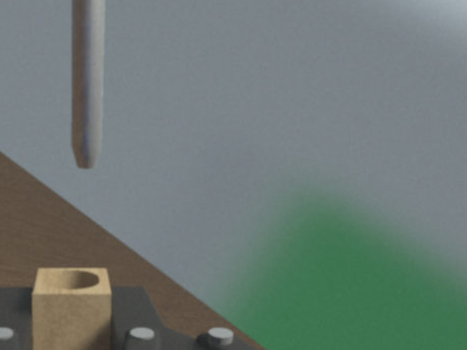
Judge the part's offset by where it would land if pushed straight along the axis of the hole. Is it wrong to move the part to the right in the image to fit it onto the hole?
Yes
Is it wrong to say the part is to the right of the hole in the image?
No
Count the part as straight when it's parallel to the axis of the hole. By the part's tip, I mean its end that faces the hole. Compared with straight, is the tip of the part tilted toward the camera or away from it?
The tip is tilted 4° away from the camera.
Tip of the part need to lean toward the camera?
Yes
